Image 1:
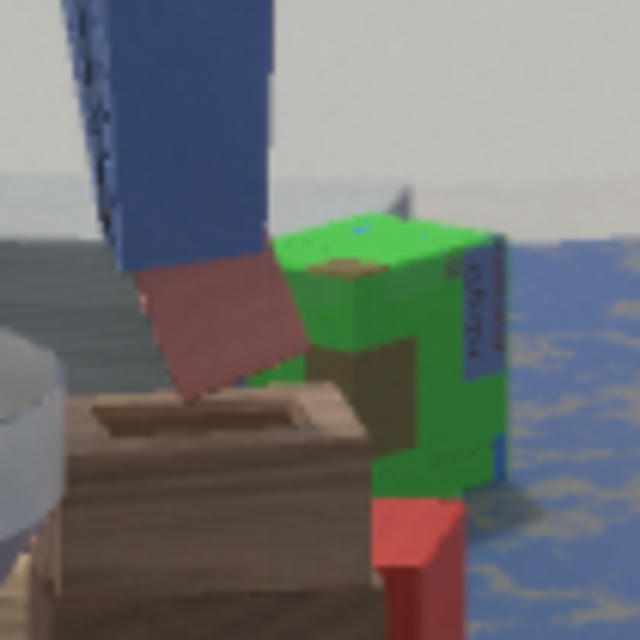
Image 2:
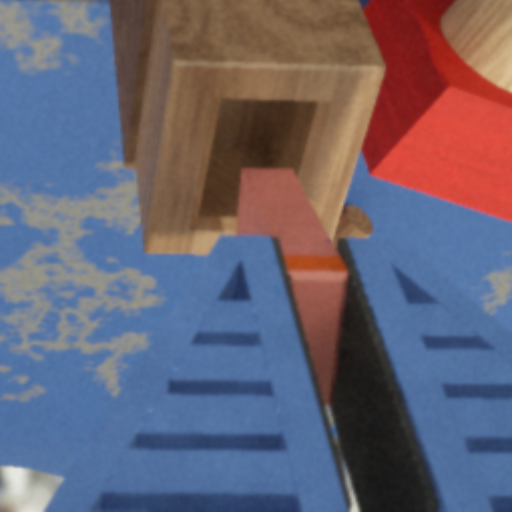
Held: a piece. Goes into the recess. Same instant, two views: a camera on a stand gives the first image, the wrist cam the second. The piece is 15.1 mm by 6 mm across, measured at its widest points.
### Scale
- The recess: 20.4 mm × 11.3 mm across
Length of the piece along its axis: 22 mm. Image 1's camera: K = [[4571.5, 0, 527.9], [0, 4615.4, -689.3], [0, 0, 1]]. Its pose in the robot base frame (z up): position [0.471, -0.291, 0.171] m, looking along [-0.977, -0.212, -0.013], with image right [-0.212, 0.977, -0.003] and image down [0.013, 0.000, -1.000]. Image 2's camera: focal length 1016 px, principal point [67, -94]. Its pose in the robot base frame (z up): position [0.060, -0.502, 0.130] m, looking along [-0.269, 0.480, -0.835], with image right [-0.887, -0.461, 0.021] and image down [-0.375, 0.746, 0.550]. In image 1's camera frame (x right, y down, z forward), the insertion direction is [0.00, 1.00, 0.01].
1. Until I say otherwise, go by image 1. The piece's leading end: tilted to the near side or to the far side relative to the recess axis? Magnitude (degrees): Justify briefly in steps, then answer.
If it were straight, the piece would be seen about 76° from end-on
It's seen about 74° from end-on
Its tail end leans 76 - 74 = 2° to the near side, so its leading end points to the far side
So: far side, 2°
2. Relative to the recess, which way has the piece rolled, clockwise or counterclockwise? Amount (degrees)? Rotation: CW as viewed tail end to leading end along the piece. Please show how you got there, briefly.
Across its leading end, its midline runs from [186, 398] to [304, 347]
Matched to the recess, that would run from [186, 398] to [304, 347]
So it's rolled about 0°
So: 0°
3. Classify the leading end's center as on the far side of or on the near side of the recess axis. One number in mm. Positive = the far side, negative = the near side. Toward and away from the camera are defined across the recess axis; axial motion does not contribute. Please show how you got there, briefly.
Image 1: leading end at [245, 373], recess at [202, 416]
Image 2: leading end at [260, 224], recess at [257, 168]
Let g be the gap along the axis, d the offset away from image 1's camera, and s the offset to the right in image 1
s ≈ 4.7 mm
In image 1 it looks 4.4 mm out along the axis: 0.97 g + 0.24 d = 4.4
In image 2 it looks -1.1 mm across the axis (right is positive): 0.9 d - 0.44 s = -1.1
Solving: g = 4.3 mm, d = 1.1 mm
So: 1.1
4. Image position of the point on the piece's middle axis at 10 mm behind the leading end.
[212, 288]
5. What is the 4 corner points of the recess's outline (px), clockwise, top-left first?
[102, 408], [287, 398], [303, 424], [114, 434]
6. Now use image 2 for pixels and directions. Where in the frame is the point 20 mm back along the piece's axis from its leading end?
[305, 329]
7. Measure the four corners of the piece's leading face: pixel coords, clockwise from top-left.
[245, 170], [285, 171], [274, 276], [235, 276]
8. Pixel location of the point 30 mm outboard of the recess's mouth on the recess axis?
[313, 409]
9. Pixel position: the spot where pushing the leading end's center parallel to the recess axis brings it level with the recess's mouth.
[254, 195]
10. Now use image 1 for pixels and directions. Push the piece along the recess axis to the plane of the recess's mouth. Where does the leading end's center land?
[245, 413]
